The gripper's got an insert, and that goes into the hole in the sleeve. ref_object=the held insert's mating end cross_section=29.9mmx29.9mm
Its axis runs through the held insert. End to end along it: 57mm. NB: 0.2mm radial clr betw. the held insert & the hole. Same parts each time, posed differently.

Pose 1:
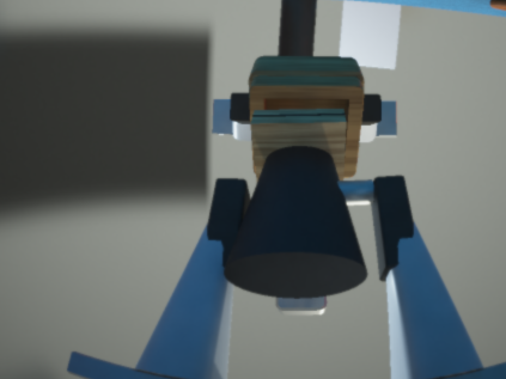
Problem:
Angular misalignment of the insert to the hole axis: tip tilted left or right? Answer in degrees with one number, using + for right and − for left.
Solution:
0
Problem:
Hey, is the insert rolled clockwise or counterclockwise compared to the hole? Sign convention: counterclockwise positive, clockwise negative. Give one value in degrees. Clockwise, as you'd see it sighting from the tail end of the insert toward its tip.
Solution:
2
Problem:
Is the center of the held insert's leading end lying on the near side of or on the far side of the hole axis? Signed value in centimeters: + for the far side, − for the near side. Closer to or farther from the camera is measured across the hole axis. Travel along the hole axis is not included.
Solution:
0.0
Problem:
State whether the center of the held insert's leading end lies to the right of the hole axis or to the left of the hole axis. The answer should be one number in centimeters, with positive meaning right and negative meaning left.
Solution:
-0.2
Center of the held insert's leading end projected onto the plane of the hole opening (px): (300, 135)

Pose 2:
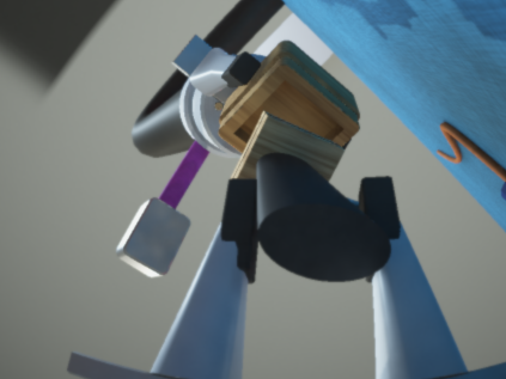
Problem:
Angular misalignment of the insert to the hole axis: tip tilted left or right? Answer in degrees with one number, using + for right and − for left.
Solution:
-12
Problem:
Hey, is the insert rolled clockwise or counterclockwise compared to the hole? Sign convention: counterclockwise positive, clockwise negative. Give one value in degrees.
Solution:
14
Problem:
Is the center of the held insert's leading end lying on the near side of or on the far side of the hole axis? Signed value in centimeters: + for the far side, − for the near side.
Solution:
0.6
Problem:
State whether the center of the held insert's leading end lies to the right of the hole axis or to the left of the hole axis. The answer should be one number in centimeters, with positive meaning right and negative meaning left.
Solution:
-0.2
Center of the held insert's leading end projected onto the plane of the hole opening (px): (283, 145)
